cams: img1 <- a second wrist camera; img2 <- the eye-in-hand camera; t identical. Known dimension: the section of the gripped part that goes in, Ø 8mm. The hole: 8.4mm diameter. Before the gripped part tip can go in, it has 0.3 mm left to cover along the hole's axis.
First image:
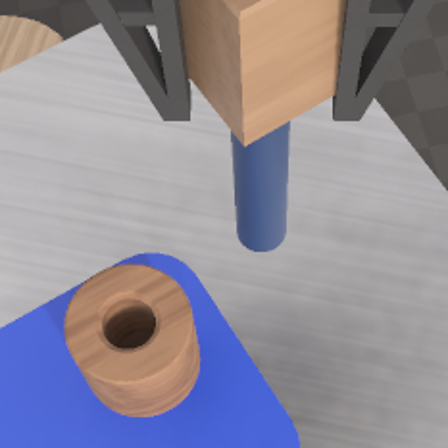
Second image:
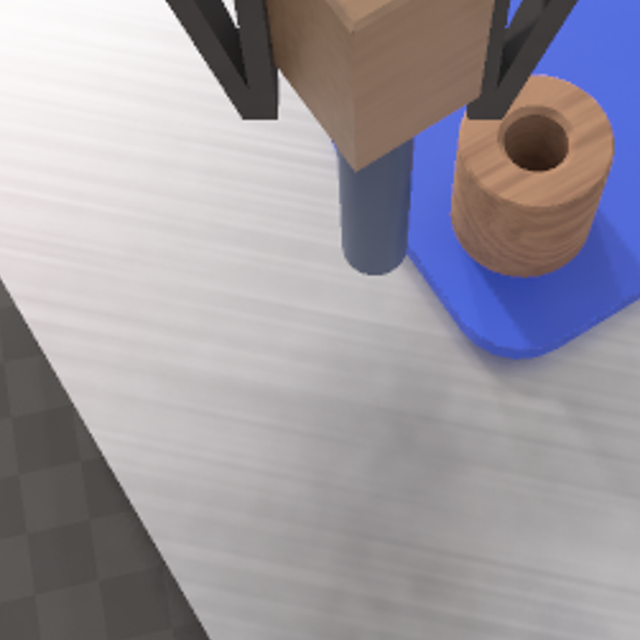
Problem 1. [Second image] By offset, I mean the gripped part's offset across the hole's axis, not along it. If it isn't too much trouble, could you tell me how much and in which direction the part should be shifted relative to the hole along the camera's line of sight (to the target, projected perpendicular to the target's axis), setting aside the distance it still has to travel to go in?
18 mm away from the camera
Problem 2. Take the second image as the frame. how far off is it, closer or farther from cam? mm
closer, 18 mm
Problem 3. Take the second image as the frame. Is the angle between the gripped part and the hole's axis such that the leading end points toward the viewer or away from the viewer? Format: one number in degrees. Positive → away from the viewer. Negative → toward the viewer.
2.8
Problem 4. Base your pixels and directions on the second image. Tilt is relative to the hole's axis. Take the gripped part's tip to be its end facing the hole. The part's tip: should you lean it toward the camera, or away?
toward
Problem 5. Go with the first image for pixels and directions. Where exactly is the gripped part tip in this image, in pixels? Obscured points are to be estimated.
[261, 231]
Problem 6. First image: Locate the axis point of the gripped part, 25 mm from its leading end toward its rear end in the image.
[260, 146]
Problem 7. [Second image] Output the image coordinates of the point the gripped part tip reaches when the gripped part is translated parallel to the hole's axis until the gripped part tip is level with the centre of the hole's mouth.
[374, 247]
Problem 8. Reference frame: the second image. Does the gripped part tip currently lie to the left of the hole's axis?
yes
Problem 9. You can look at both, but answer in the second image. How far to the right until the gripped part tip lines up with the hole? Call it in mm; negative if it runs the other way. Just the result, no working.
19
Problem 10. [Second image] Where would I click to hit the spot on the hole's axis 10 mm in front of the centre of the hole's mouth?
[546, 97]
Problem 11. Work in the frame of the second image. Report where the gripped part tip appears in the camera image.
[374, 246]
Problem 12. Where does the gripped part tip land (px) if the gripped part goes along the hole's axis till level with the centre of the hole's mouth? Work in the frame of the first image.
[261, 232]
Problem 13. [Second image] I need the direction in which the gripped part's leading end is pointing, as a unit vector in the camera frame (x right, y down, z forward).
[-0.03, 0.33, 0.94]
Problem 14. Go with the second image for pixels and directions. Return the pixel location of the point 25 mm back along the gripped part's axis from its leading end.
[375, 152]
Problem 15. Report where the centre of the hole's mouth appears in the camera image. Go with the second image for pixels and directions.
[537, 139]
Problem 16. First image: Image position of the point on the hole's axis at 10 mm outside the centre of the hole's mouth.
[119, 298]
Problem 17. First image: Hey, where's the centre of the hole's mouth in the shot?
[128, 321]
